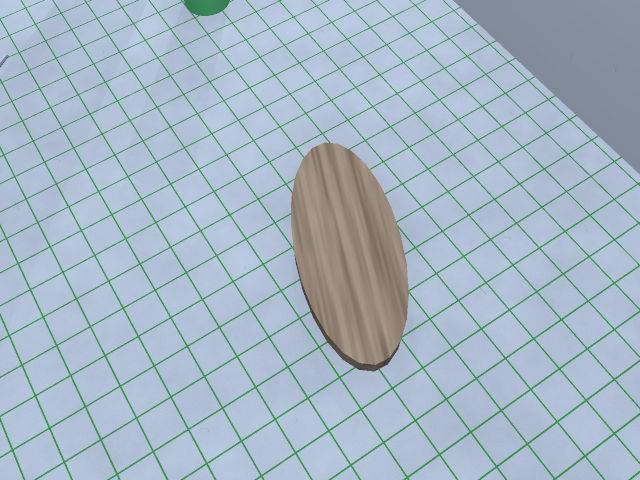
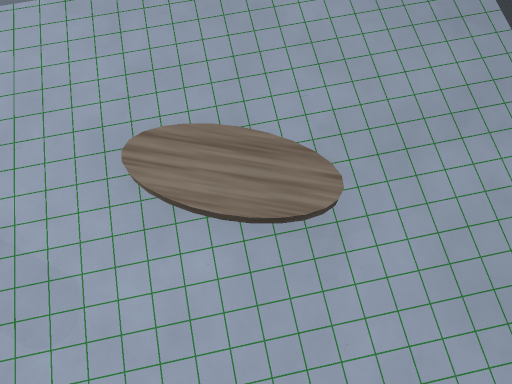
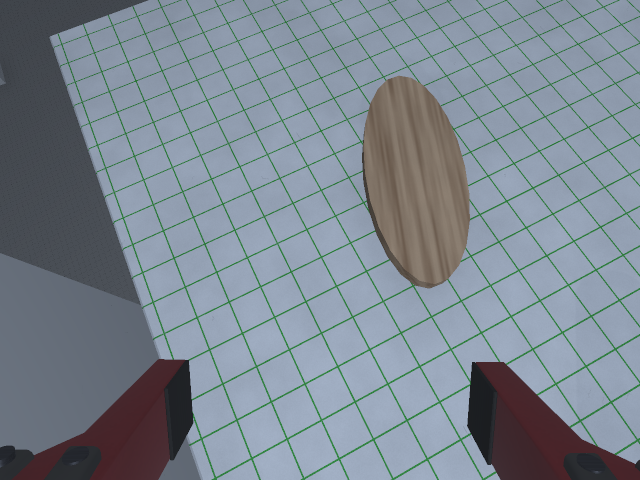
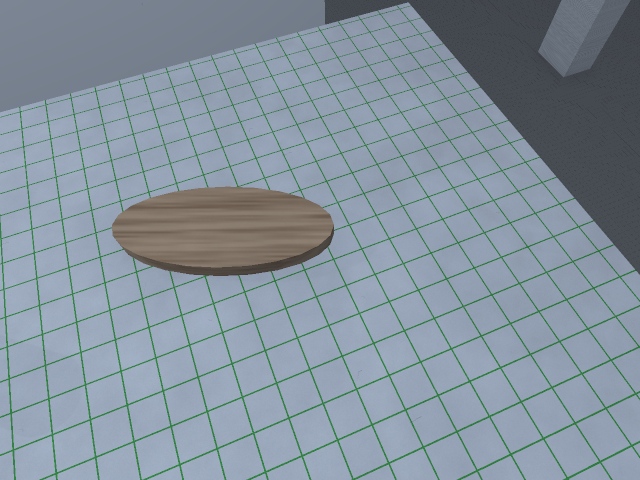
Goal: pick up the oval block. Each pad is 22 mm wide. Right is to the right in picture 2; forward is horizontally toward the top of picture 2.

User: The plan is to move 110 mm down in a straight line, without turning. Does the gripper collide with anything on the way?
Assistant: No.
